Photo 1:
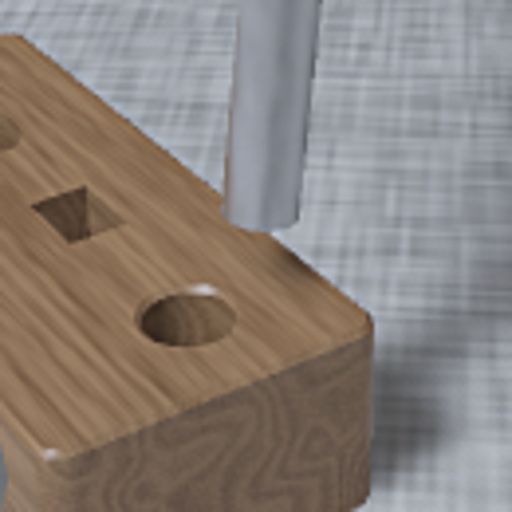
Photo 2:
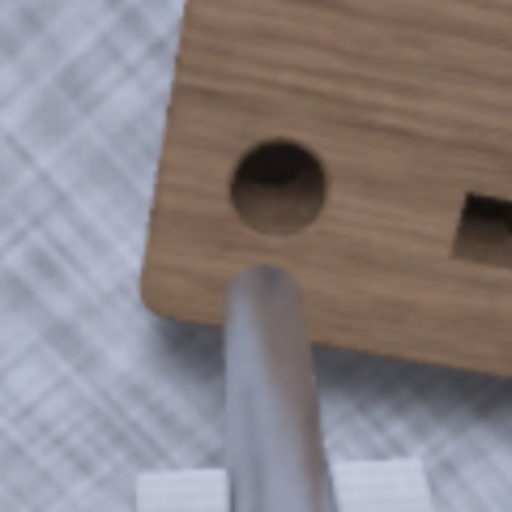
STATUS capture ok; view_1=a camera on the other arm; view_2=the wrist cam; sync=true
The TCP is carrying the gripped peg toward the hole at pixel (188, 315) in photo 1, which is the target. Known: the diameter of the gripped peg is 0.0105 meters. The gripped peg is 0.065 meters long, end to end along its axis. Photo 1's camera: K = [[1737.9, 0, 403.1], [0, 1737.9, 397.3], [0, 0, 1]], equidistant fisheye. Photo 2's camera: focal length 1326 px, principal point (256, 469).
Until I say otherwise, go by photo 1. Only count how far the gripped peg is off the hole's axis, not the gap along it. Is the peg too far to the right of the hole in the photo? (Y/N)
Y
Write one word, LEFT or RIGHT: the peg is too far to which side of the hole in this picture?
RIGHT
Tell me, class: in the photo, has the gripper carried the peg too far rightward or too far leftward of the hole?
It has carried it too far rightward.
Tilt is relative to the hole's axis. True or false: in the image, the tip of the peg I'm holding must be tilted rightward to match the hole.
True
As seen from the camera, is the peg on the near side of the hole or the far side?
far
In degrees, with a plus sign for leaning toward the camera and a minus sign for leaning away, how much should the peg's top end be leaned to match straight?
+6°
